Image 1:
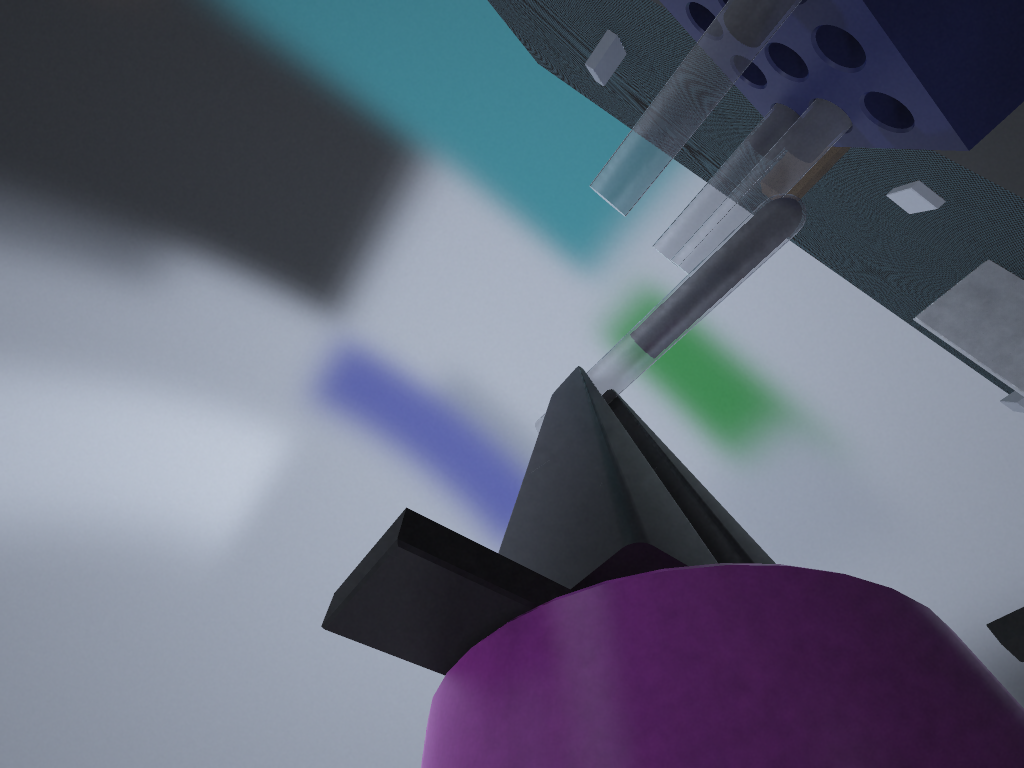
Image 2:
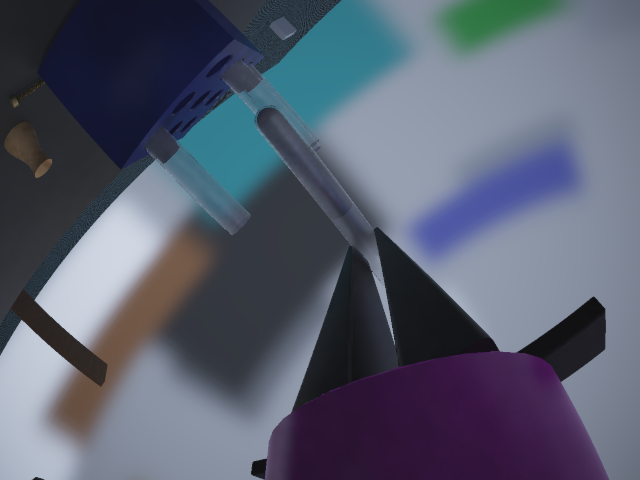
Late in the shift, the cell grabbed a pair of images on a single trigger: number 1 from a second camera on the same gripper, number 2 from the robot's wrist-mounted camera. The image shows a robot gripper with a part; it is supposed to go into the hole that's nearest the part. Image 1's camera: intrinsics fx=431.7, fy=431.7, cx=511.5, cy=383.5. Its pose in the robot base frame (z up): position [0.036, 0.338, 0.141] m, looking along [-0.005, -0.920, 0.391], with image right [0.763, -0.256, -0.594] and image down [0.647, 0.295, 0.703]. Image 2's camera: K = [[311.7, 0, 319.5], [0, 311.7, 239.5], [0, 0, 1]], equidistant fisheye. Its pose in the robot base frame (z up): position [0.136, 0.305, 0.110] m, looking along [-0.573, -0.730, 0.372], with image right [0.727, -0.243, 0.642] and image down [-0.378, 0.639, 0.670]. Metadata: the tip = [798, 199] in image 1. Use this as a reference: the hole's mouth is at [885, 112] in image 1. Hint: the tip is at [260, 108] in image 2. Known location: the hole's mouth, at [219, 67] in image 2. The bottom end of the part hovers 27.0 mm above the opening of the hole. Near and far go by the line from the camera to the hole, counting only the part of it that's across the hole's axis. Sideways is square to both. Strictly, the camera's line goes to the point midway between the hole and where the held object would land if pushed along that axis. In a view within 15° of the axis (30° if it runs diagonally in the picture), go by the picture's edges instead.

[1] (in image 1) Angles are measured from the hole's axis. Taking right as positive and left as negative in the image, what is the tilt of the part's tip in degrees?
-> 3°
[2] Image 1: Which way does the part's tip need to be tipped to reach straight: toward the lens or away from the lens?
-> Toward the lens, by 2°.
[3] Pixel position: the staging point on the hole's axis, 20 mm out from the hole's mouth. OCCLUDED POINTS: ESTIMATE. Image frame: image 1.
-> [821, 178]
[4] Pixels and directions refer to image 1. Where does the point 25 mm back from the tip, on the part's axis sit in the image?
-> [729, 264]
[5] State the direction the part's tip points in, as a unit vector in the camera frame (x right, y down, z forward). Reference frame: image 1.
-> [0.64, -0.67, -0.37]
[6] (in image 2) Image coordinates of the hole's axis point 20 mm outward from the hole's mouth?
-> [248, 98]
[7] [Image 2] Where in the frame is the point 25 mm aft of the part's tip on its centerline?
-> [294, 151]
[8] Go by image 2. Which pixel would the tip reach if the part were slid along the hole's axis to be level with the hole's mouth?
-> [220, 66]
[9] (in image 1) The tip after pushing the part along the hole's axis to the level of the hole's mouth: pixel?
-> [882, 114]
